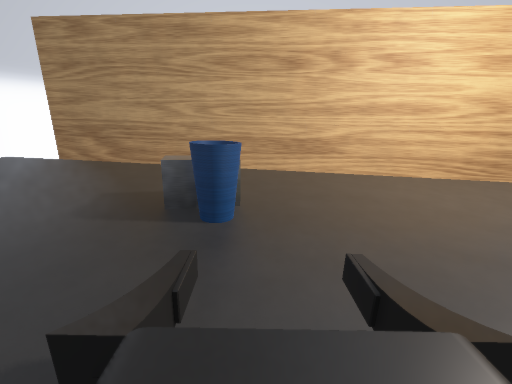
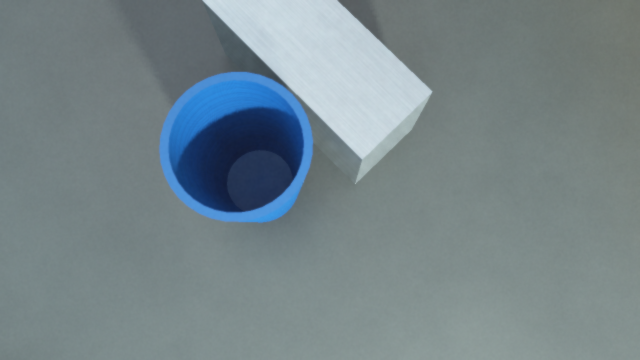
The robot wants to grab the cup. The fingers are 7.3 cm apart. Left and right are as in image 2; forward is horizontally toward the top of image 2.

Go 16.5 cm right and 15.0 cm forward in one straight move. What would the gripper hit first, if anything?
The cup
